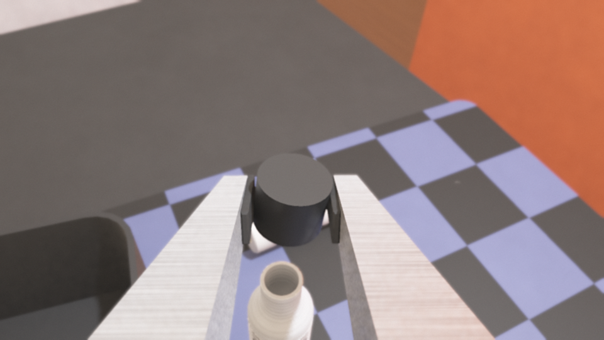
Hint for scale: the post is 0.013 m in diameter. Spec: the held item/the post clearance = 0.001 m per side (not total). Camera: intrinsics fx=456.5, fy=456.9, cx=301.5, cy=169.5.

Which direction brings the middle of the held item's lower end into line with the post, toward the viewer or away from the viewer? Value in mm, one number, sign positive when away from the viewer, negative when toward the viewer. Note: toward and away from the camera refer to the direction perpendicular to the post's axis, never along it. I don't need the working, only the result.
-2.5
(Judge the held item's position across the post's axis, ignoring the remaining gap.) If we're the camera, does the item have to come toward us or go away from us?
toward us
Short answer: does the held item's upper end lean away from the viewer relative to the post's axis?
yes
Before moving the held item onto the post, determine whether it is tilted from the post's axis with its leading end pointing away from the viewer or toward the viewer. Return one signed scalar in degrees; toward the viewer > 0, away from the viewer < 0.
5.7
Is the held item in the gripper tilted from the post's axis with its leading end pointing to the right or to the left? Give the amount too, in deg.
left, 5.5°
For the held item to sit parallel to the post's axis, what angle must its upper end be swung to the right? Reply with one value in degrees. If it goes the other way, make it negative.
-5.5
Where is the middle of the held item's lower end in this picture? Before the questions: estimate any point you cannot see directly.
[287, 219]
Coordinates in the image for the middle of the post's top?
[281, 279]
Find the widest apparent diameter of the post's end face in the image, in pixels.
43 px
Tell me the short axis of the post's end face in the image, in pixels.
38 px
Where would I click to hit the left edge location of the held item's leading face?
[252, 215]
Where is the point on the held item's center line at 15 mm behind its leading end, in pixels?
[295, 178]
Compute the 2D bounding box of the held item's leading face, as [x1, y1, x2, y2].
[252, 194, 321, 247]
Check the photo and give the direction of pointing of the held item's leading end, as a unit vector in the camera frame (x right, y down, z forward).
[-0.15, 0.74, 0.66]
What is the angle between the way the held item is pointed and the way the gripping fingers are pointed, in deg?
71.3°
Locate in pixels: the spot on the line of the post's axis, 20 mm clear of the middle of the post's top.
[282, 242]
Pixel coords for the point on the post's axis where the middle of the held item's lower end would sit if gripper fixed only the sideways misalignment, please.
[283, 227]
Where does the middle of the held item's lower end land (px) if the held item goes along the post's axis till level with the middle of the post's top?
[284, 272]
